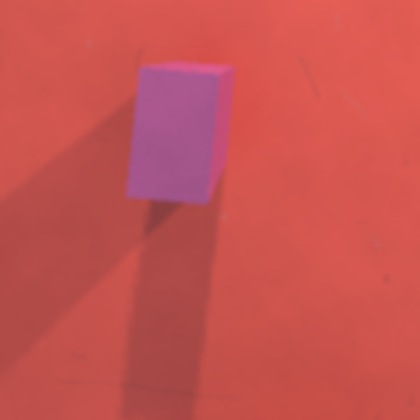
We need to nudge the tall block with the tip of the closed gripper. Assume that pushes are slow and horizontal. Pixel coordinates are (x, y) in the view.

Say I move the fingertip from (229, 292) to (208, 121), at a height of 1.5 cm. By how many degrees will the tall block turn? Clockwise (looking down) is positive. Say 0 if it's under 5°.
-23
